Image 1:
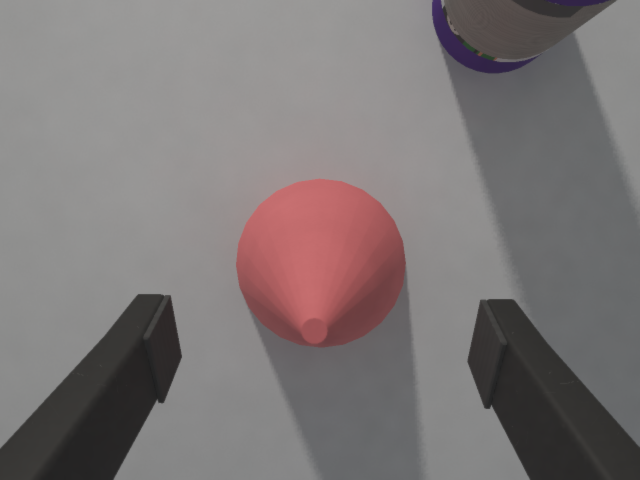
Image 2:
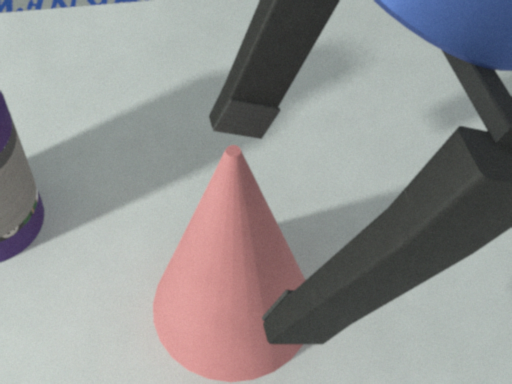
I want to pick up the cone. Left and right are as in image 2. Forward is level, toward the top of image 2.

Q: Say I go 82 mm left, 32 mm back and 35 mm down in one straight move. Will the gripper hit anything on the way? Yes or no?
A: No
